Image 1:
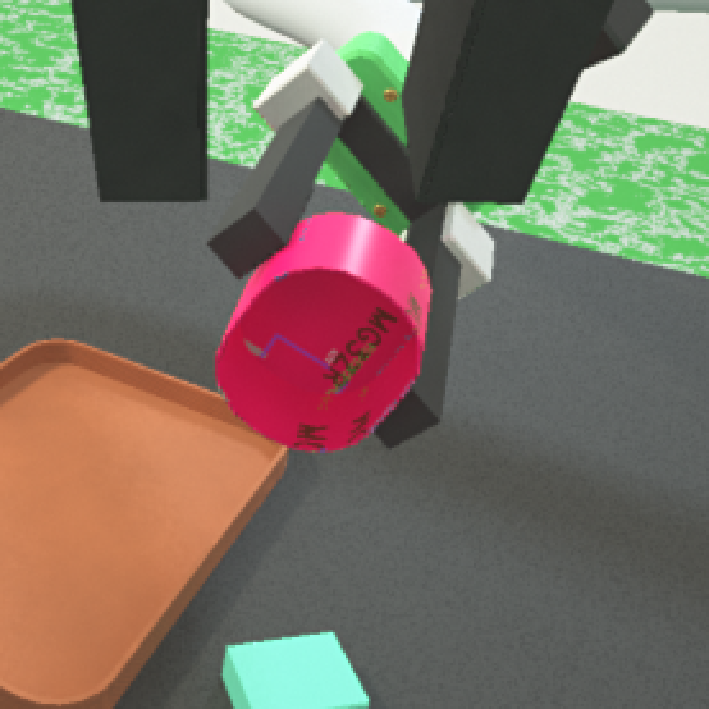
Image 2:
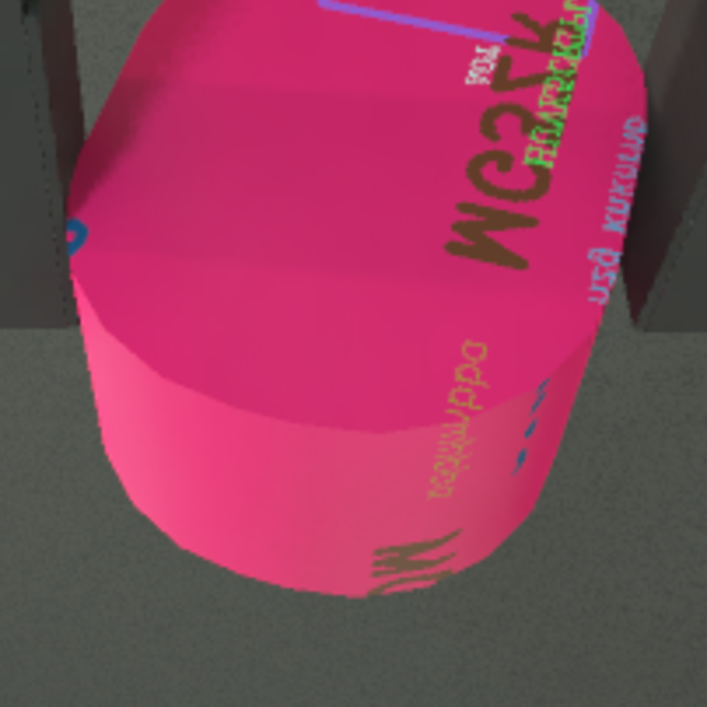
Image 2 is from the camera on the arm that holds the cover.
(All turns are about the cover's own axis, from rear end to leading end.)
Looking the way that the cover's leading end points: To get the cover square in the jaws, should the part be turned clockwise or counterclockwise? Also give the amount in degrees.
18 degrees counterclockwise
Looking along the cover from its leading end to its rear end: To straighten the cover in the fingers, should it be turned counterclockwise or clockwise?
Clockwise
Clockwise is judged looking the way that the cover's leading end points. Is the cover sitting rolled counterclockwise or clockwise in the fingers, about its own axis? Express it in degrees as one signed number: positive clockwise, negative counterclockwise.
18
